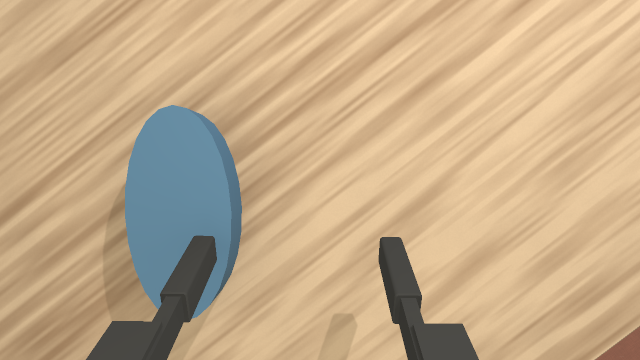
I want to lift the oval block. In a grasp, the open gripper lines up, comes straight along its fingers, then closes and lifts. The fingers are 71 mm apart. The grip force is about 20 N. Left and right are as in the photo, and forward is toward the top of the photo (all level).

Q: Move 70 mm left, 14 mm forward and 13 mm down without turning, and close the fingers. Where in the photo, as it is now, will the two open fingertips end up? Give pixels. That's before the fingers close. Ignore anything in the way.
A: (74, 213) and (226, 214)

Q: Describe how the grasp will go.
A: A finger hits the oval block on the way in.
